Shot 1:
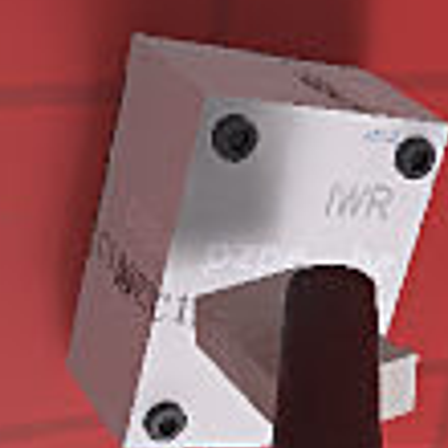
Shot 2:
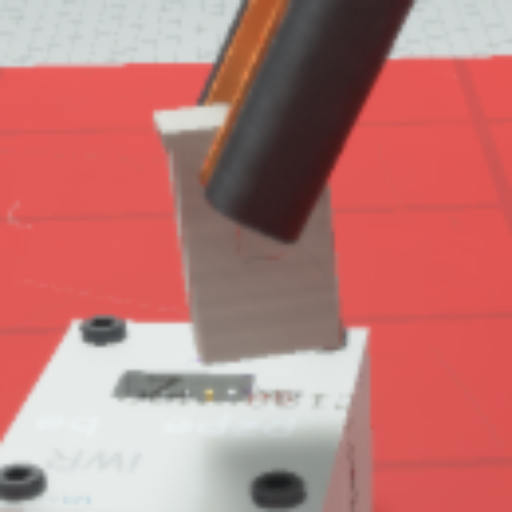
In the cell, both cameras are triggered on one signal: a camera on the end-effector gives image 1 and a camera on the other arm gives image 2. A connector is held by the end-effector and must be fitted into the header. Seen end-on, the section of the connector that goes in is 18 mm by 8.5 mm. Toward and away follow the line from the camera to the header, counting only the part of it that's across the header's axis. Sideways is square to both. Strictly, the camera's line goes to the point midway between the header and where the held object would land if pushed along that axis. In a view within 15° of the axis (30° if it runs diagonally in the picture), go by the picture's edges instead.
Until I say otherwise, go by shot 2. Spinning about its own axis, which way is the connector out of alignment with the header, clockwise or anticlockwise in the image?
It's out anticlockwise.
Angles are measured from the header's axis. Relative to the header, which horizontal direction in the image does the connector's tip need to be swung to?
Left
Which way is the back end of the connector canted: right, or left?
It's canted left.
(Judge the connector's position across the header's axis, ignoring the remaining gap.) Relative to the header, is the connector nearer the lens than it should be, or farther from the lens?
Nearer
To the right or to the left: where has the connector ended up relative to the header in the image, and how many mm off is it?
To the right, 11 mm
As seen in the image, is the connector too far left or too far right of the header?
Too far right
